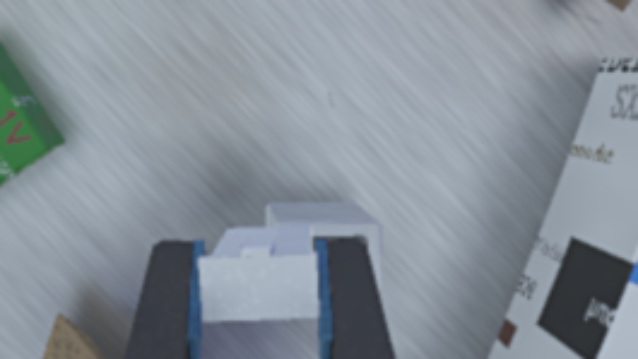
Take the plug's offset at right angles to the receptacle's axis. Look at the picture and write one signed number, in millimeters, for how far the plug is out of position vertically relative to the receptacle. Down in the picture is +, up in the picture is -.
-5.6 mm
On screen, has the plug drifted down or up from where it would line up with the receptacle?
Up
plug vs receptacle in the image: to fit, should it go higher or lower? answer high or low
low
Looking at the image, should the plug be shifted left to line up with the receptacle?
No
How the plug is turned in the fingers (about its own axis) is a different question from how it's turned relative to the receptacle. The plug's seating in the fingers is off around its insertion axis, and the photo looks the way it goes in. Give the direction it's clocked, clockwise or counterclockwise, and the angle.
counterclockwise, 3°
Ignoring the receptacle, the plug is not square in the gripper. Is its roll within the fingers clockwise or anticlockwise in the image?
Anticlockwise
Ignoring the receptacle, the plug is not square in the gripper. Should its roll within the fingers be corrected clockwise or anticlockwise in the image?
Clockwise
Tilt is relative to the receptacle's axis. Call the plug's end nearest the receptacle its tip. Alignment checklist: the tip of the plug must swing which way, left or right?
left
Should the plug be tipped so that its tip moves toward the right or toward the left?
Its tip should move toward the left.
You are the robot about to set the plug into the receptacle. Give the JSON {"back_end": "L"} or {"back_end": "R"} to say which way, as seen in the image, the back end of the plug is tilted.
{"back_end": "L"}
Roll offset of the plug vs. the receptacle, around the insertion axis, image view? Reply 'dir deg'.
ccw 3
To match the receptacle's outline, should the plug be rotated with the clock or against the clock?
with
